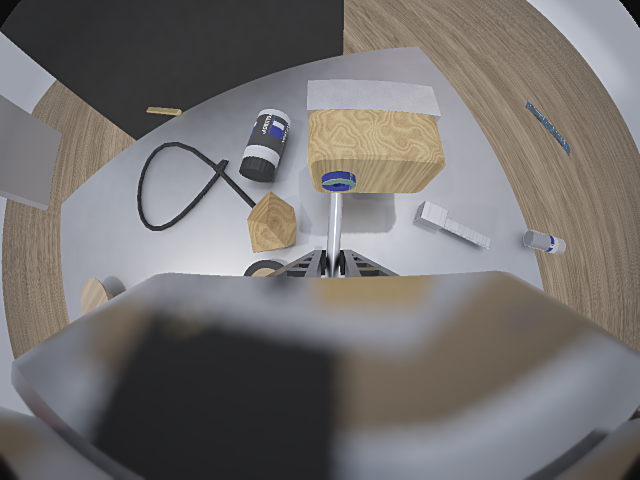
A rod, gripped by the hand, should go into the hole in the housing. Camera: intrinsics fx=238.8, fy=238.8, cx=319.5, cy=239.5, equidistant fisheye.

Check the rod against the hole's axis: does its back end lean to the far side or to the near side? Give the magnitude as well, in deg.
Near side, 1°
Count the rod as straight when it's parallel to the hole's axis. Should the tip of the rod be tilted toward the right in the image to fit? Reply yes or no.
no
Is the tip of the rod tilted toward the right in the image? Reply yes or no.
yes
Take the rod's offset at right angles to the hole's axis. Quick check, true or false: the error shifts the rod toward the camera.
True
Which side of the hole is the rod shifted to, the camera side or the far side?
The camera side, 10 mm.
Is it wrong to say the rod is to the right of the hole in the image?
Yes
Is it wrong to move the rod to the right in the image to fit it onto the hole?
No
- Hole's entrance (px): x=338, y=185
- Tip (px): x=336, y=194
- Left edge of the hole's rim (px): x=332, y=186
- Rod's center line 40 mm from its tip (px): x=332, y=268
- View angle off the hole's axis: 69°
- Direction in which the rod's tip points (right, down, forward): [0.06, -0.99, 0.15]
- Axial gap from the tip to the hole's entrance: 9 mm
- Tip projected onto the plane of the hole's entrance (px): x=335, y=179
